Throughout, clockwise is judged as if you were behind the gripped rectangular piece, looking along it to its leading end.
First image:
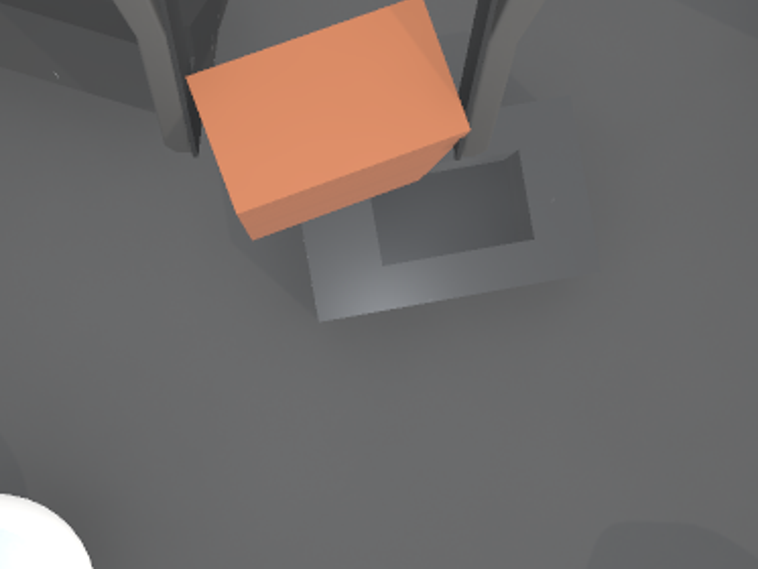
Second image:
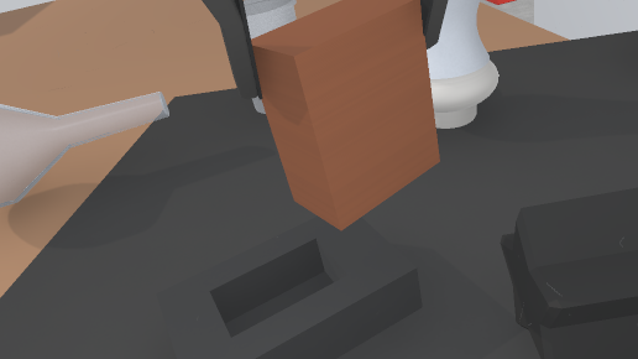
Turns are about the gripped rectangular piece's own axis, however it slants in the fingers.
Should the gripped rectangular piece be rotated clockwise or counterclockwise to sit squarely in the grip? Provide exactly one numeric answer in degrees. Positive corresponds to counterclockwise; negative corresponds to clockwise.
-20.8
